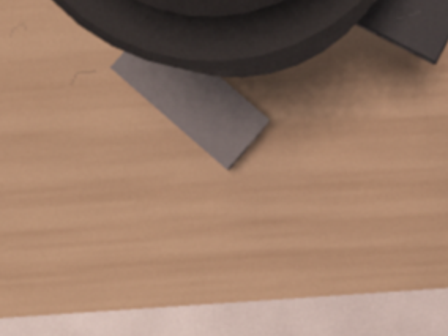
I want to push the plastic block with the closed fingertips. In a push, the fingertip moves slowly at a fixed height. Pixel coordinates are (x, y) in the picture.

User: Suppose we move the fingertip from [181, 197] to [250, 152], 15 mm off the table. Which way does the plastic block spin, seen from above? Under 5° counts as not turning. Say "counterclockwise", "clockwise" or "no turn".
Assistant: counterclockwise

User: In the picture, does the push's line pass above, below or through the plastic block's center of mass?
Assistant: Below it

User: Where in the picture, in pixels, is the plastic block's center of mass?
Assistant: [192, 98]

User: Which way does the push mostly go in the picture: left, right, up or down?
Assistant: right
